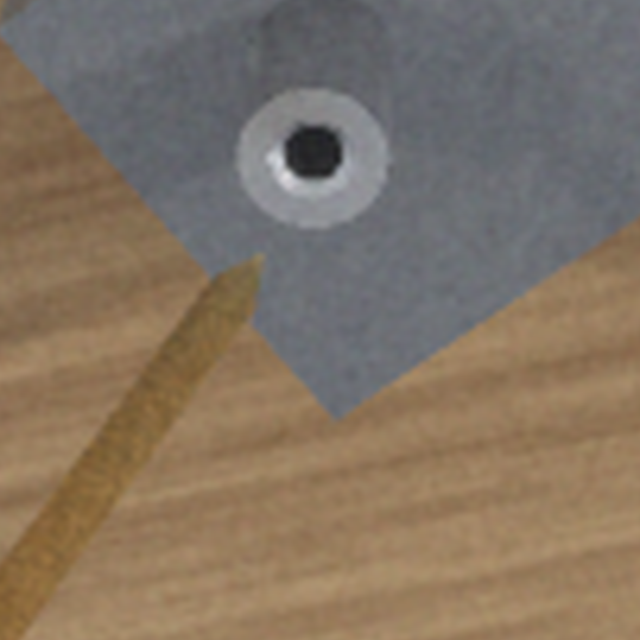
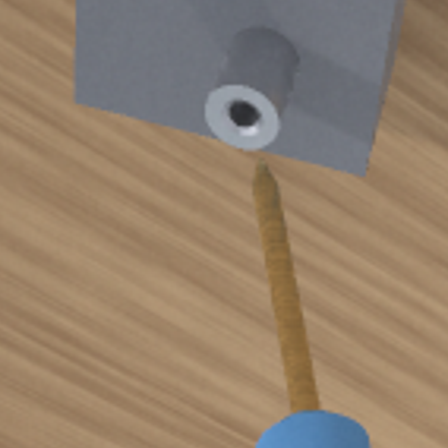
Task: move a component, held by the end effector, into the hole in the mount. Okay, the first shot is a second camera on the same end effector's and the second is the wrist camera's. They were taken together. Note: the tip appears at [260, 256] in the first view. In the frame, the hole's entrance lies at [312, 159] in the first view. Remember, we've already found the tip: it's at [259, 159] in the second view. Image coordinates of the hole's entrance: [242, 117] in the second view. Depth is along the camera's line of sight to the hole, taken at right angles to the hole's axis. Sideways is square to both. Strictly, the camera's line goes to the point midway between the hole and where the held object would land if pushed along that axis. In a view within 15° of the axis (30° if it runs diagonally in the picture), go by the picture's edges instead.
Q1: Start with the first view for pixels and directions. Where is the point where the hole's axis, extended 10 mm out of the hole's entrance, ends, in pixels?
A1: [305, 245]
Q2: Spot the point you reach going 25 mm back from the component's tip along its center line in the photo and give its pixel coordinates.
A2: [59, 533]
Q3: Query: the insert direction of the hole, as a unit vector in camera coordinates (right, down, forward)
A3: [0.06, -0.57, 0.82]
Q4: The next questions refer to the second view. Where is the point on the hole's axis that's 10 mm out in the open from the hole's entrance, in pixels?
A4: [223, 167]
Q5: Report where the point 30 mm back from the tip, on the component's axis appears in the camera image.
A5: [299, 374]
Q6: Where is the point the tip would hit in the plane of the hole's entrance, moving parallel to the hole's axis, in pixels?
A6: [272, 124]
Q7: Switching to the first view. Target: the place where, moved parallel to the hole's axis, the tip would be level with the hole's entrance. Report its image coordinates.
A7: [266, 195]
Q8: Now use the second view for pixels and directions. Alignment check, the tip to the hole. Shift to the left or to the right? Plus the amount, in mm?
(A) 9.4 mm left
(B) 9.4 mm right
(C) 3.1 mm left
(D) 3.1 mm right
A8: C
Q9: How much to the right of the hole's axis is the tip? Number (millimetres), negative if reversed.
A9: 3.1
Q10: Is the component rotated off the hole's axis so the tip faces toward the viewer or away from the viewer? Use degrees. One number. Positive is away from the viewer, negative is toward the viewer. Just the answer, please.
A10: -4
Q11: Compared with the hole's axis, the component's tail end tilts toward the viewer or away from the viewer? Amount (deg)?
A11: away, 4°
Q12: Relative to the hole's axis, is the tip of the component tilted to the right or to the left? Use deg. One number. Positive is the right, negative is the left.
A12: -19
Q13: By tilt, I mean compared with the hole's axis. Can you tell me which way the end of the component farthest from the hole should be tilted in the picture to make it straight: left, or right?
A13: Left
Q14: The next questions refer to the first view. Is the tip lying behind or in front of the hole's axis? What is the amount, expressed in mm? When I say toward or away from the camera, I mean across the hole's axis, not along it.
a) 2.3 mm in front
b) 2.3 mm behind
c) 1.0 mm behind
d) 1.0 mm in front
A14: b
